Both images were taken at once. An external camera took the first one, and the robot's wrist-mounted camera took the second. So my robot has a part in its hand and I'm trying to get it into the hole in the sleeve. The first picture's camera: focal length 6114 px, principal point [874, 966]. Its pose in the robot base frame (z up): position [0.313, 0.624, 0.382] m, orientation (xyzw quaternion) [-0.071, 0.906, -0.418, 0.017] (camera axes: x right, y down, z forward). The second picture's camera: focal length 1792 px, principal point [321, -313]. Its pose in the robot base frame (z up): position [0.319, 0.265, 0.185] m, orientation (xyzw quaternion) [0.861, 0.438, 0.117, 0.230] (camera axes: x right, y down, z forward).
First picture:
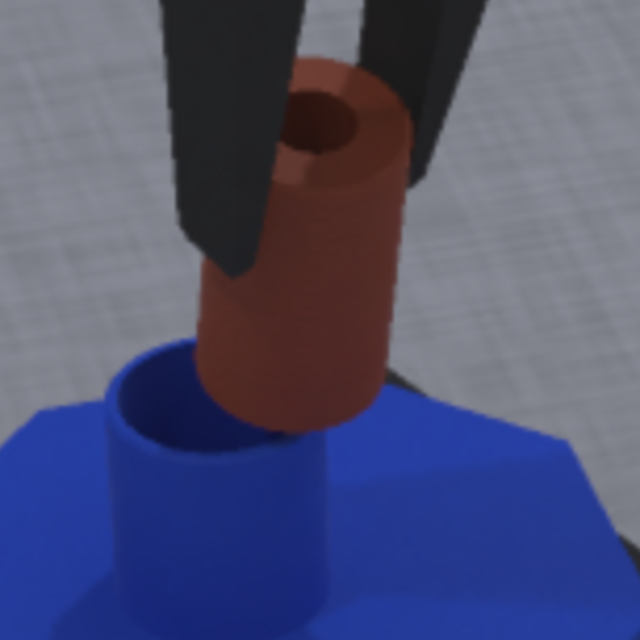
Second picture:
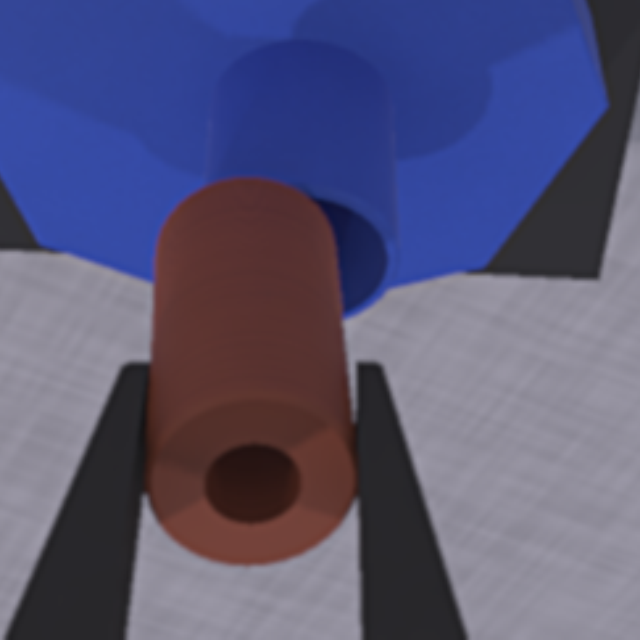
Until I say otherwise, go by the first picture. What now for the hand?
Swing the part's tail end 5.1 deg left and 11.6 deg farther from the camera, pivoting on its leading end. Shift the part 7 mm left. Then slide it straight in.
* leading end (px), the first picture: [291, 362]
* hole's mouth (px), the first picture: [214, 396]
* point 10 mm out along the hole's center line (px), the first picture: [209, 304]
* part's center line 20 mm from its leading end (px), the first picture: [305, 204]
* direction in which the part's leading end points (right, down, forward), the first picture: [-0.14, 0.61, 0.78]
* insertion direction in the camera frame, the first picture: [-0.03, 0.76, 0.65]
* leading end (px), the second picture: [245, 255]
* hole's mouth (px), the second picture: [299, 261]
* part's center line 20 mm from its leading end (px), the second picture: [250, 398]
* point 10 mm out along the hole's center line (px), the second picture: [298, 343]
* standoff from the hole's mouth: 4 mm
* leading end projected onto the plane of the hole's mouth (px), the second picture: [246, 225]
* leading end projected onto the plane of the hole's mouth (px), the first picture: [292, 396]
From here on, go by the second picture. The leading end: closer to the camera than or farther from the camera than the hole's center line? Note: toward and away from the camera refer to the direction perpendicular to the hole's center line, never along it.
closer
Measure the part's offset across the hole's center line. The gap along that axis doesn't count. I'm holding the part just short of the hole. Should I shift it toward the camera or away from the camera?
I should shift it away from the camera.
